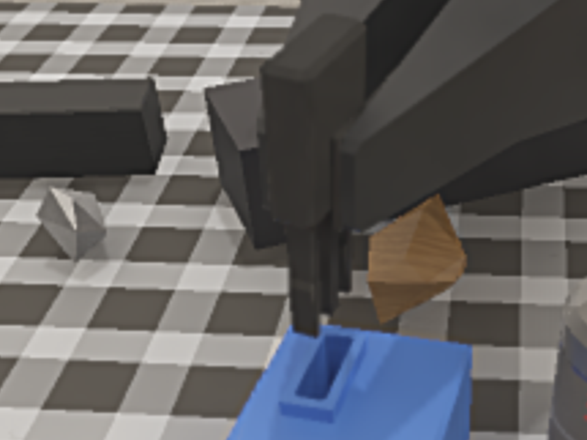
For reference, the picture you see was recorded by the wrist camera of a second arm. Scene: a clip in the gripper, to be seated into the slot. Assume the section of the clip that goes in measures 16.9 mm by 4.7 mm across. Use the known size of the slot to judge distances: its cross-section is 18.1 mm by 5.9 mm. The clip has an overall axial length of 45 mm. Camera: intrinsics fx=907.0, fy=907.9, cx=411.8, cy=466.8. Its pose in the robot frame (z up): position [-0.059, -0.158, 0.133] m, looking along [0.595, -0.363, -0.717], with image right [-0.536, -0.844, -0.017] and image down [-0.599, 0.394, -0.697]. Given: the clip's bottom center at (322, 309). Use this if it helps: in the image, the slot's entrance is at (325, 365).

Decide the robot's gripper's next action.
Tilt the clip's top 4 degrees left, pivoting on its bottom. Twist it 6 degrees counterclockwise, as seen from its top. Move the clip 0.7 mm left and 1.6 mm to the near side. Then guide it straight in.
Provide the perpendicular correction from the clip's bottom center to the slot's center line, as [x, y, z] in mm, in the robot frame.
[-1.2, 1.3, 0.0]
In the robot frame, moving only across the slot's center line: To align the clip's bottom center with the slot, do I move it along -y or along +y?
+y
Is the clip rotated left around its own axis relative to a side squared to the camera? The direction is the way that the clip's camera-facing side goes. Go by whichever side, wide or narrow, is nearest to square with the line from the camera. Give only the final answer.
Yes
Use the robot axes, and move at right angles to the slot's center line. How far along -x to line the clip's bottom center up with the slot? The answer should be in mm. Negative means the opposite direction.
1.2
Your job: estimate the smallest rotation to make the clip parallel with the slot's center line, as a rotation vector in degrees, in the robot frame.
[-3, 3, 0]
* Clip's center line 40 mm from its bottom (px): (316, 77)
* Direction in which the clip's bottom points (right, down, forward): [-0.05, 0.69, 0.73]
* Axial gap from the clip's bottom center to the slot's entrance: 10.9 mm
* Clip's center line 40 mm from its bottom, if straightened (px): (297, 75)
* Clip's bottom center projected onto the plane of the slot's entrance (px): (328, 359)
